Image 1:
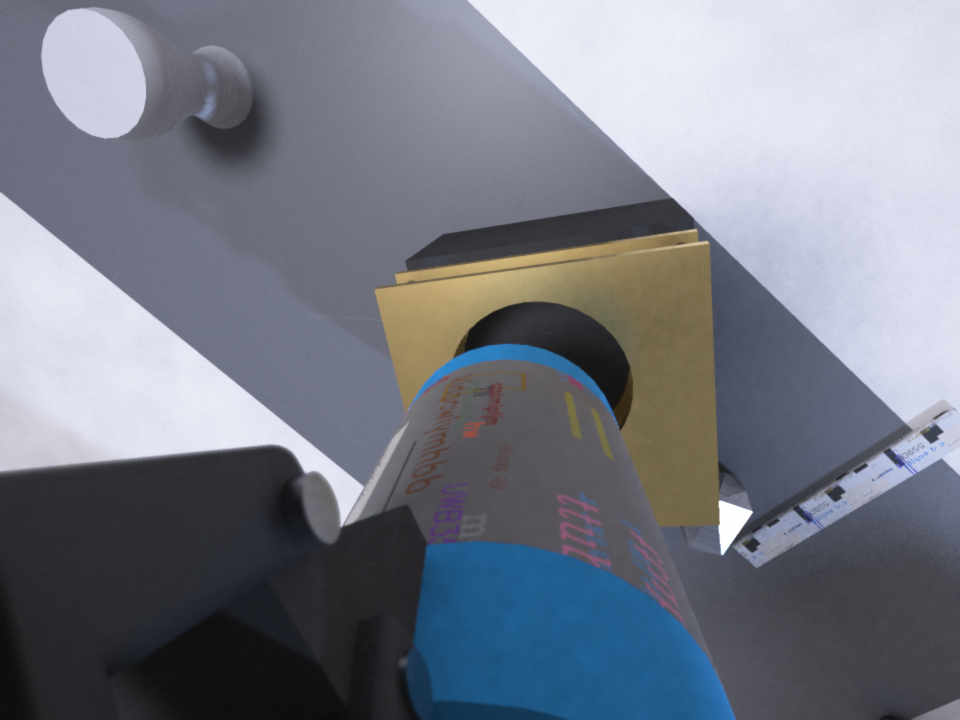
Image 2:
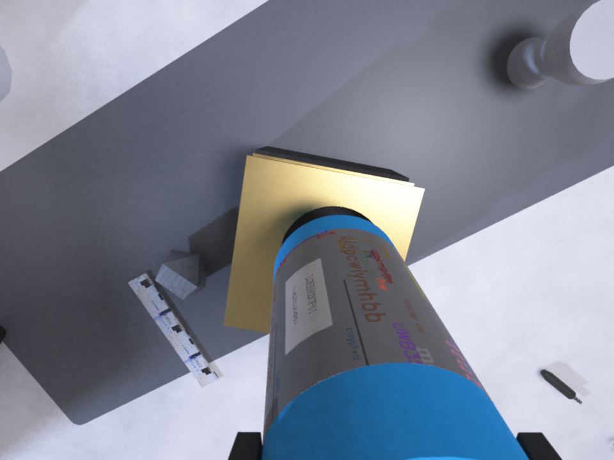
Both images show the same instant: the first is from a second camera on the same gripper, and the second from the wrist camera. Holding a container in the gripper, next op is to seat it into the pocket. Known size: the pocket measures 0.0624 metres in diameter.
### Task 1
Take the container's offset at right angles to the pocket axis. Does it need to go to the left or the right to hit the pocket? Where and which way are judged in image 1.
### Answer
right
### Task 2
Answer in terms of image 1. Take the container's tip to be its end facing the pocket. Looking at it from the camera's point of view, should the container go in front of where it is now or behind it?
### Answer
front
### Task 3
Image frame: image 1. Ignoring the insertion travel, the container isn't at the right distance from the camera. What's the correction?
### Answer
Bring it closer to the camera.
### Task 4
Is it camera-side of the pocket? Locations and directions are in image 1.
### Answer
No.
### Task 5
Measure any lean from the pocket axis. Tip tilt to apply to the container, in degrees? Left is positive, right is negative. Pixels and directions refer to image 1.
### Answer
-4.9°
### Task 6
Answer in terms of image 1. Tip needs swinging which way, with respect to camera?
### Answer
Toward the camera.
